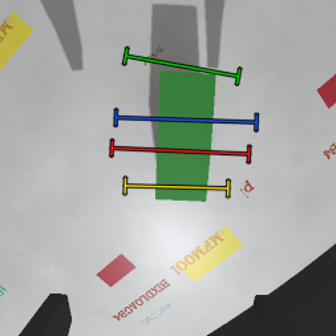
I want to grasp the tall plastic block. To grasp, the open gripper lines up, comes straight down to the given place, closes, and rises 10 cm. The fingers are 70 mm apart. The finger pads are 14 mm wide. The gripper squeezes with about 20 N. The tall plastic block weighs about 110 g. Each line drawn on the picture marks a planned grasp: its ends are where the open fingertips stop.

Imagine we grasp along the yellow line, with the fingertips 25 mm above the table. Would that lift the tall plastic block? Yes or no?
Yes
